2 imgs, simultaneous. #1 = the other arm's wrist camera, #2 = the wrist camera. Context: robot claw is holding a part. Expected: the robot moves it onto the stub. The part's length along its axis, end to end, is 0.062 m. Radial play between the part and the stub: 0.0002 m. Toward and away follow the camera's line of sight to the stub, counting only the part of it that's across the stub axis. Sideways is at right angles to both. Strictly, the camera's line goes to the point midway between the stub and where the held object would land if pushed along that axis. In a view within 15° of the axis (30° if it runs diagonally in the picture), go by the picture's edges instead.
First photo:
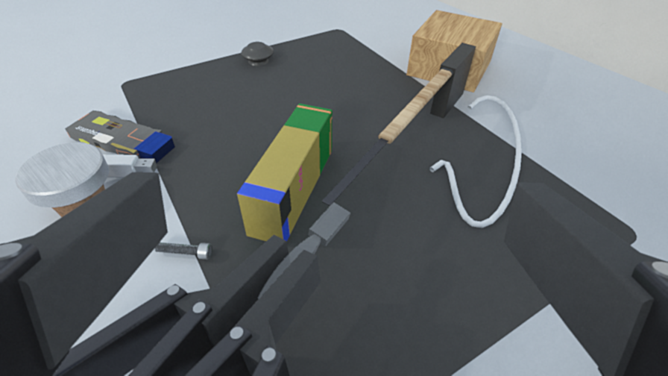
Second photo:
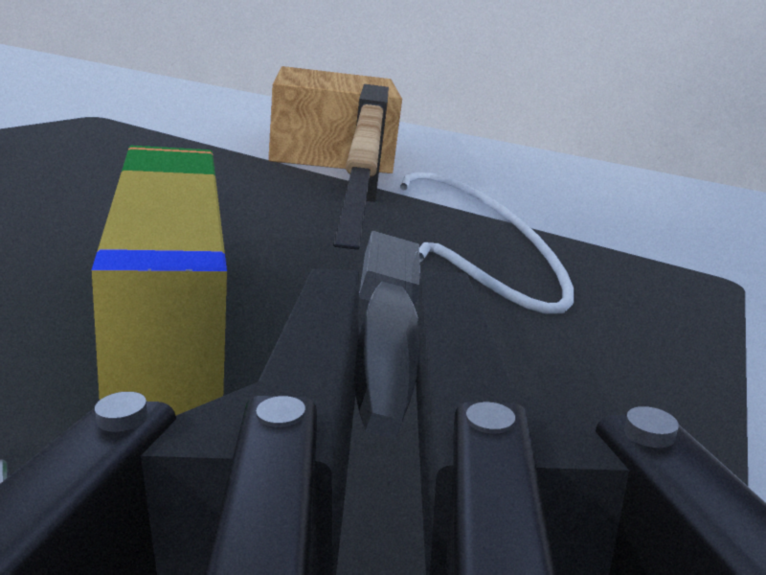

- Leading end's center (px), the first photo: [341, 210]
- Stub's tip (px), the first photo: [325, 203]
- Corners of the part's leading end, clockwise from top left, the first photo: [333, 201], [350, 212], [348, 219], [332, 208]
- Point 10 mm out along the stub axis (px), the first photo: [314, 215]
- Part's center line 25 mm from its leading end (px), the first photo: [312, 243]
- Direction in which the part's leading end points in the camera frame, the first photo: [0.56, -0.59, 0.58]
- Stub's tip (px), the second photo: [346, 246]
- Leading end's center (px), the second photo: [391, 249]
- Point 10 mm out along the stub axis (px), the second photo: [342, 264]
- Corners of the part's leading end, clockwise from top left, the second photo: [372, 229], [419, 243], [411, 267], [364, 254]
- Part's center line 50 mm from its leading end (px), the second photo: [386, 376]
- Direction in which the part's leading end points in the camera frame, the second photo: [0.03, -0.42, 0.91]
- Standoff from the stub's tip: 0 mm
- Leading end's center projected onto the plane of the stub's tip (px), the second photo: [391, 248]
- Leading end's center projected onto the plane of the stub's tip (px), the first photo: [341, 210]
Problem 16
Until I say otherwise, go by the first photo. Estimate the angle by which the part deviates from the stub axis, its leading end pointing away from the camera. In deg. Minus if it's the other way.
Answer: -1
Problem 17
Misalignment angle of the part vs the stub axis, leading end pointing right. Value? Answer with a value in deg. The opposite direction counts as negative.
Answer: 0
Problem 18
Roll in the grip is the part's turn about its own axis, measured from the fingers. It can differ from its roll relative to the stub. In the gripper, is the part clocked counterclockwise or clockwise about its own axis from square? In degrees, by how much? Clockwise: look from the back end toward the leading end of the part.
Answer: Clockwise, 15°
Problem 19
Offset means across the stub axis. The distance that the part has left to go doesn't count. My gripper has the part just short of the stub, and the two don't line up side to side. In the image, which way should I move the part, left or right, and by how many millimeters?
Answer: Left, 8 mm
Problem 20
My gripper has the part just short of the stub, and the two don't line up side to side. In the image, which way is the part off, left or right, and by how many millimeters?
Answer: Right, 8 mm
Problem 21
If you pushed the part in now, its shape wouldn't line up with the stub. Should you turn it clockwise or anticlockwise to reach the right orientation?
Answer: Turn it anticlockwise.
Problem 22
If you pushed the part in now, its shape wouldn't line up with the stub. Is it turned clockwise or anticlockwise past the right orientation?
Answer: It's turned clockwise past it.
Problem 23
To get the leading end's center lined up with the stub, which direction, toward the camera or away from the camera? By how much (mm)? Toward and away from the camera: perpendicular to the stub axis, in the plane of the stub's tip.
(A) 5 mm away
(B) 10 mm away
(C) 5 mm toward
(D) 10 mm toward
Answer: A
